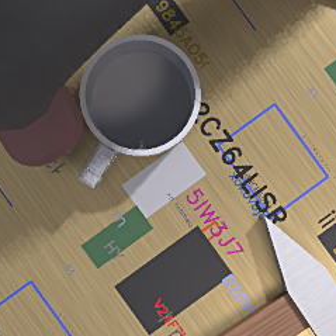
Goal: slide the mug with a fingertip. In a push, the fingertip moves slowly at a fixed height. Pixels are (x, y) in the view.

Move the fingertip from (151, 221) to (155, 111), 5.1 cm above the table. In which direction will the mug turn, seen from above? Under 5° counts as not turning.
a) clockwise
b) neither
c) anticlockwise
c
